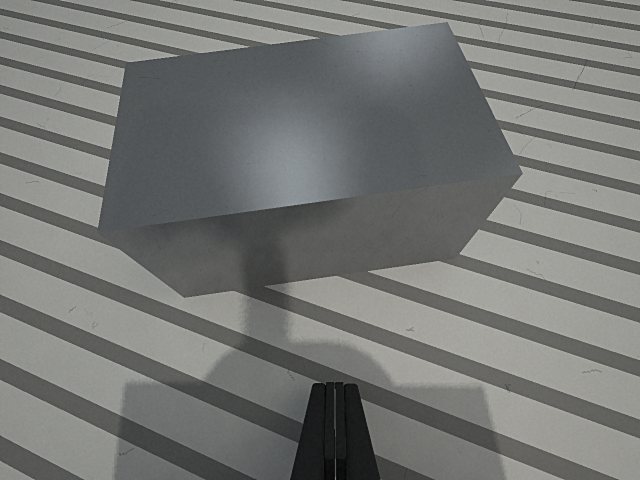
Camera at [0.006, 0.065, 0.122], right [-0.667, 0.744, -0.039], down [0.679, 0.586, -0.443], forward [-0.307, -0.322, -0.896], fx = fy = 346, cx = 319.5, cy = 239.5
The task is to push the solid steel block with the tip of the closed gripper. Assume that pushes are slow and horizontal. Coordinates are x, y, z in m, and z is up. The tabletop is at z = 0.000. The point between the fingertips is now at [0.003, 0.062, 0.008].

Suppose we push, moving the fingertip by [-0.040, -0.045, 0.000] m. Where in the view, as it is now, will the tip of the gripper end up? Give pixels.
[314, 221]

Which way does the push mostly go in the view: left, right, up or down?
up

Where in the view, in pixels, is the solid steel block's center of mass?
[306, 169]

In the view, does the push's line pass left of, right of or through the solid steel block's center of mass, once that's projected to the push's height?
Through it

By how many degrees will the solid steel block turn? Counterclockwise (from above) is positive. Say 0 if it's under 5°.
0
